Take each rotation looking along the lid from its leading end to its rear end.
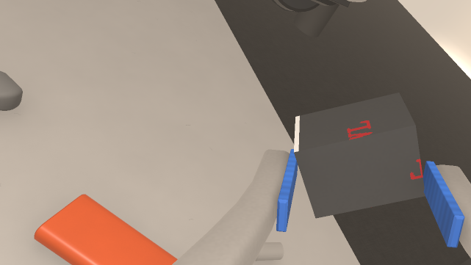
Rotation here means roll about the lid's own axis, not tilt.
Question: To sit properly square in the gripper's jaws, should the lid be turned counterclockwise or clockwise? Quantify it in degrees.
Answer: 18.1 degrees counterclockwise
